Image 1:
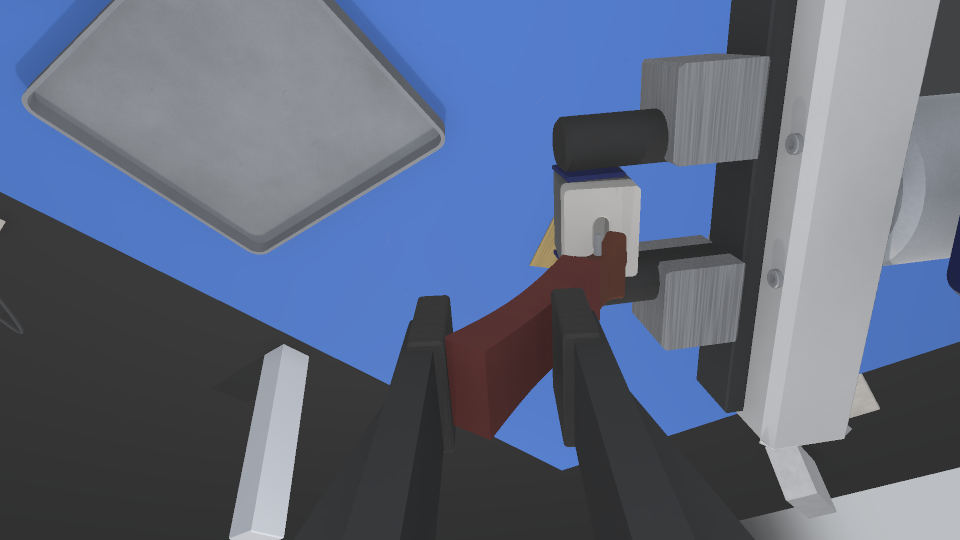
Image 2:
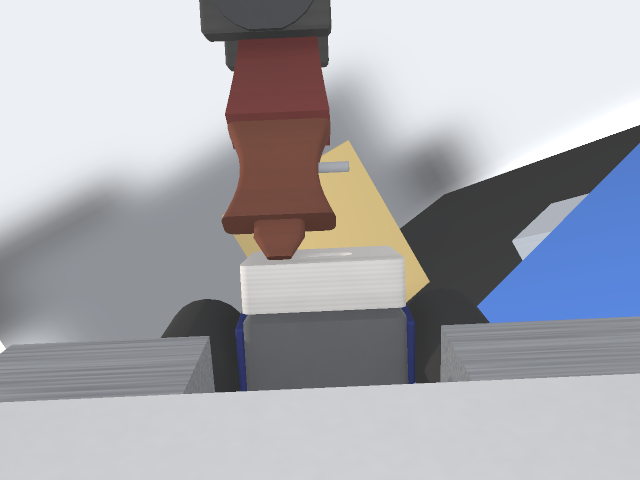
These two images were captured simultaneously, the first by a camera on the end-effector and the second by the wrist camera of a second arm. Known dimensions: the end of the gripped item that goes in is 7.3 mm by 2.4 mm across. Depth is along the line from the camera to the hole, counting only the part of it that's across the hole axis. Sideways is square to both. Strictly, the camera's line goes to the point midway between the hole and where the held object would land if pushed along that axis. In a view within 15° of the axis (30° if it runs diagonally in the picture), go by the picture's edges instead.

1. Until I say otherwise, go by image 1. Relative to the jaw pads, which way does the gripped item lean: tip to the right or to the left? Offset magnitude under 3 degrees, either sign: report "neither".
Right

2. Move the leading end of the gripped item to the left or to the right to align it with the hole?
Left

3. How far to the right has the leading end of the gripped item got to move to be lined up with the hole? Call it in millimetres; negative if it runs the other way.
-1.9

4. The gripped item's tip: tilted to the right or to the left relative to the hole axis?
Right

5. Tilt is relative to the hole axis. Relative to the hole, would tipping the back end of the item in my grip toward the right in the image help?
Yes

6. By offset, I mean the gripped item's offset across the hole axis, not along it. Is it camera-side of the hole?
No.

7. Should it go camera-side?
Yes.
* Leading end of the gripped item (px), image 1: (624, 257)
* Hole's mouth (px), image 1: (601, 234)
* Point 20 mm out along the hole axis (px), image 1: (619, 266)
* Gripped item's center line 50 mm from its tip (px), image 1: (512, 351)
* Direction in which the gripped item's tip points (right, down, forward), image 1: [0.58, -0.35, 0.74]
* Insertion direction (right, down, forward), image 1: [0.01, -0.39, 0.92]
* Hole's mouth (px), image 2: (321, 254)
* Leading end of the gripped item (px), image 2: (279, 257)
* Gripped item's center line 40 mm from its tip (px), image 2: (279, 55)
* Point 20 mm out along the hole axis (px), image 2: (315, 118)
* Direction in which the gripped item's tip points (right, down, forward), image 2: [0.03, 0.87, -0.49]
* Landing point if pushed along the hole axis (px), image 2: (279, 261)
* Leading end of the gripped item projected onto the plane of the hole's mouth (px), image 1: (624, 256)

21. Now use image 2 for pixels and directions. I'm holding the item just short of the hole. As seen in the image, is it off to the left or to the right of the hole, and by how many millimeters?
To the left, 6.1 mm

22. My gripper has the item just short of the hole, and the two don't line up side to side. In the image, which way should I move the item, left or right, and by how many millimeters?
Right, 6.1 mm
